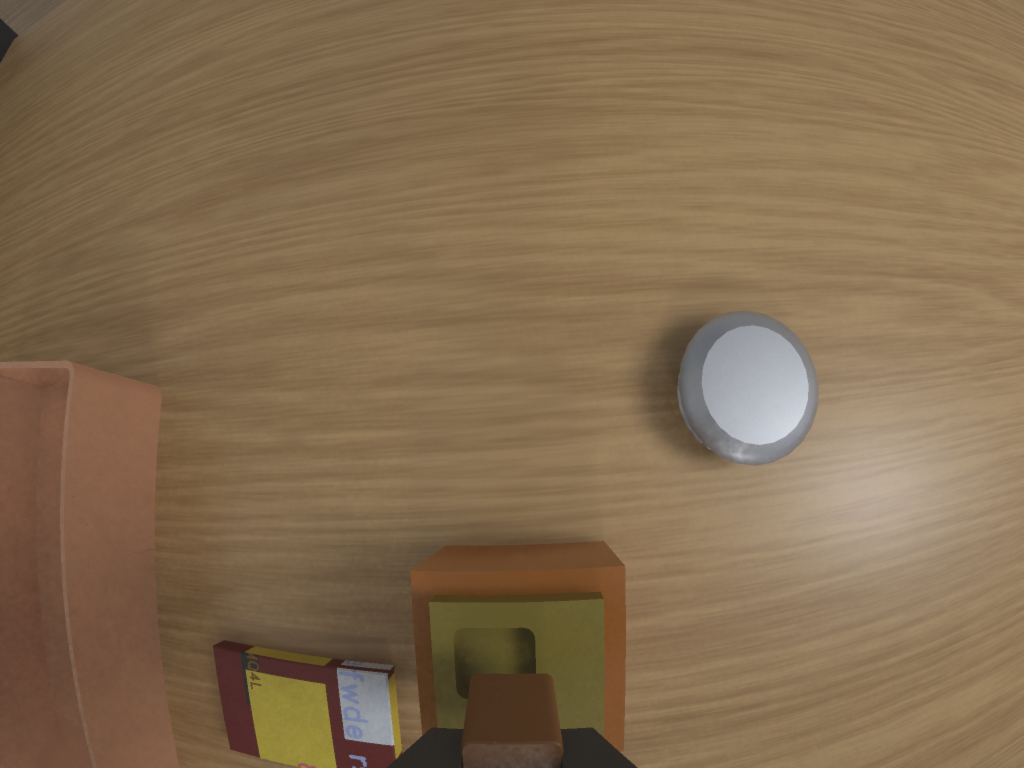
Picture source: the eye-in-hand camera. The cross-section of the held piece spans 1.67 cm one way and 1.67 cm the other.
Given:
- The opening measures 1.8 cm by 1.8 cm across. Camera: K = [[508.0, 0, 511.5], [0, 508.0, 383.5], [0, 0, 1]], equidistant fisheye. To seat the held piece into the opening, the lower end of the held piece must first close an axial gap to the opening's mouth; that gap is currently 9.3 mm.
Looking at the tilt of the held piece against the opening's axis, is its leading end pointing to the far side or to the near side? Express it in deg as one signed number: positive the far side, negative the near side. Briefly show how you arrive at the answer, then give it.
If it were straight, the held piece would be seen about 27° from end-on
It's seen about 36° from end-on
Its back end leans 36 - 27 = 9° to the far side, so its leading end points to the near side
Final answer: -9
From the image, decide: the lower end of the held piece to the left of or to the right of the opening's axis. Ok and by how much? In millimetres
right, 5.3 mm
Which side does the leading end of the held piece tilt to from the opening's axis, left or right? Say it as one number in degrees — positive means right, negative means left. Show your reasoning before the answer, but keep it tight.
Leading end at [512, 705]
10 mm back along its center line: [512, 734]
If it were straight, that would be at [508, 727]
The difference has a component of 5.0 px right
At about 5.34 px/mm, that's 5.0 / 5.34 = 0.9 mm
Its back end leans asin(0.9 / 10) = 5° that way, so its leading end points left
Final answer: -5
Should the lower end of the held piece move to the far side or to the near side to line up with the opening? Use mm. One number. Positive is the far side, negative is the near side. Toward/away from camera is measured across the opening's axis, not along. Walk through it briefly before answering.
Leading end at [512, 705], opening at [495, 665]
Gap along the axis ≈ 9.3 mm
Pushed straight in, it lands at [514, 687]
Its miss has a component of 18.4 px to the far side
Scale that way ≈ 3.94 px/mm
Offset = 18.4 / 3.94 = 4.7 mm
Final answer: -4.7
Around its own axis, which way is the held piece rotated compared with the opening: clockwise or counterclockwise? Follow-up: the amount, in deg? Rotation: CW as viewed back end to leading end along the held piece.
clockwise, 2°
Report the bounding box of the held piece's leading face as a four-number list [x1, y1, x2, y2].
[469, 672, 554, 733]
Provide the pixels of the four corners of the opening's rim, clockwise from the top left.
[452, 627], [534, 627], [536, 699], [457, 699]
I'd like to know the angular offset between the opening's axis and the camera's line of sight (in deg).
22°
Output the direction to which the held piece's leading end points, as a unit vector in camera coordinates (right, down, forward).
[0.00, 0.00, 1.00]
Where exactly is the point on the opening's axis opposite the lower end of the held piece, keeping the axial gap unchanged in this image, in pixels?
[490, 681]
